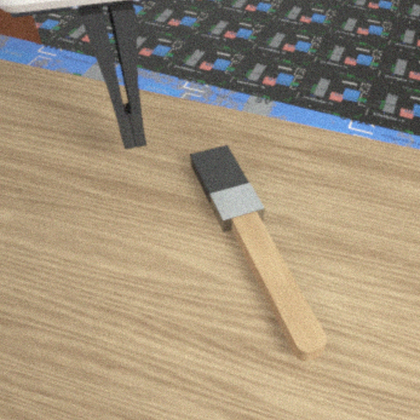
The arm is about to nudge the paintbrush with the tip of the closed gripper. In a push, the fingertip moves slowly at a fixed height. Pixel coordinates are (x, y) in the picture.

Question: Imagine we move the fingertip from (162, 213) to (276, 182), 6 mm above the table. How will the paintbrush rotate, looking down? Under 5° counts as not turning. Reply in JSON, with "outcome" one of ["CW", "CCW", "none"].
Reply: {"outcome": "CW"}
